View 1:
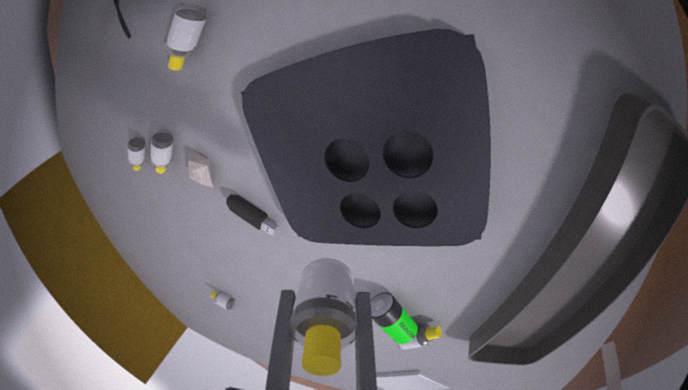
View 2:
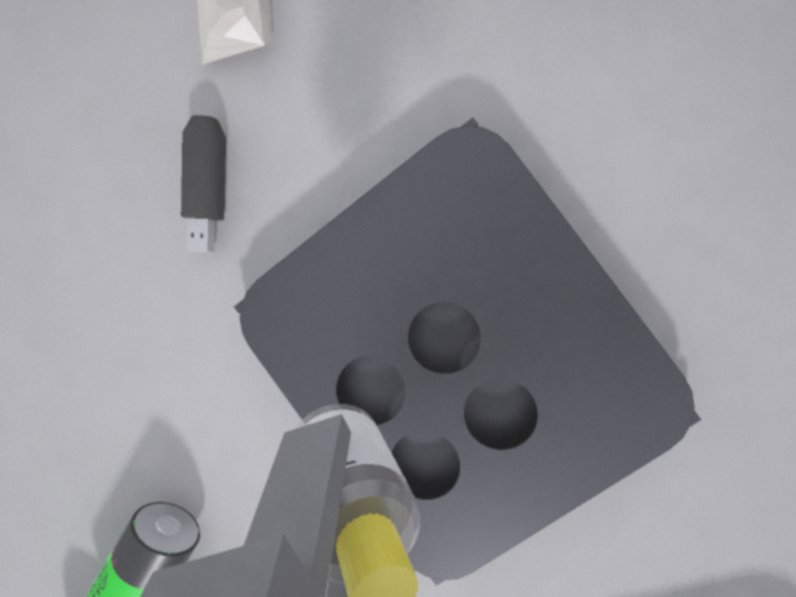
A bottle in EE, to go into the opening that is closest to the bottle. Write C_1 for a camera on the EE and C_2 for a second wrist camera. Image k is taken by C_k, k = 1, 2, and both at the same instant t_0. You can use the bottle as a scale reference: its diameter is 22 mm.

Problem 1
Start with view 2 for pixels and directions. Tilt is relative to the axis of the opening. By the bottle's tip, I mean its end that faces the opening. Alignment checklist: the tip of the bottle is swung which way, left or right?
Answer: left
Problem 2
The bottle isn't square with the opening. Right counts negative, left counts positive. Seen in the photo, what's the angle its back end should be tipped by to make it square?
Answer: 25°
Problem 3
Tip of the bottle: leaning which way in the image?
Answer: Left
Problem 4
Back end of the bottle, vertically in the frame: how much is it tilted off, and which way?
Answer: 11°, down
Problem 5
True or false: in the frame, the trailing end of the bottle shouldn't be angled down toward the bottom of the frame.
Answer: True
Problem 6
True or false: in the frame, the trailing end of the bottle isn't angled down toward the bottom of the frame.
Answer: False
